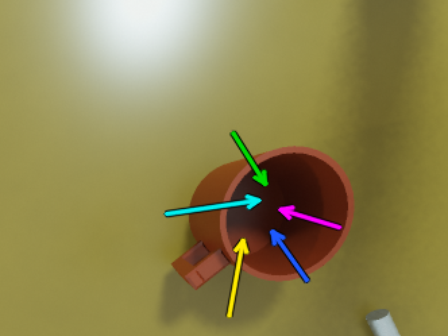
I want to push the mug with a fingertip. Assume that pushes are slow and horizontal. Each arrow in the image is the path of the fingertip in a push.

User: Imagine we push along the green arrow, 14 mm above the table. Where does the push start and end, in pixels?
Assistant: From (233, 133) to (265, 183)

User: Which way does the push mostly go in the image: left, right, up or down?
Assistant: down

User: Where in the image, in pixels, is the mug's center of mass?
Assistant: (247, 219)

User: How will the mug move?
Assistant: It slides, and turns clockwise by about 35° (seen from above).
